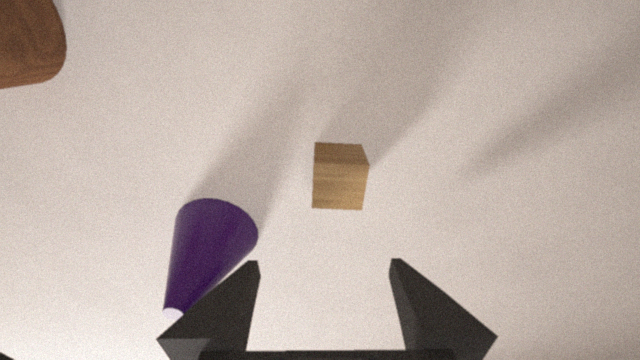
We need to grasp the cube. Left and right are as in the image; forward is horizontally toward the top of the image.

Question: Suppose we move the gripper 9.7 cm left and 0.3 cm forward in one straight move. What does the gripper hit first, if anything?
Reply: The cone

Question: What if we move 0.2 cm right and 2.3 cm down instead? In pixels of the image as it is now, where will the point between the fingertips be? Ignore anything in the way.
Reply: (327, 239)

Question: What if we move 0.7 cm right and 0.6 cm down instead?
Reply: (336, 259)

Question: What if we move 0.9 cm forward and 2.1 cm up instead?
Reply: (325, 291)

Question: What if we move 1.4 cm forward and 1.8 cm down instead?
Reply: (324, 228)
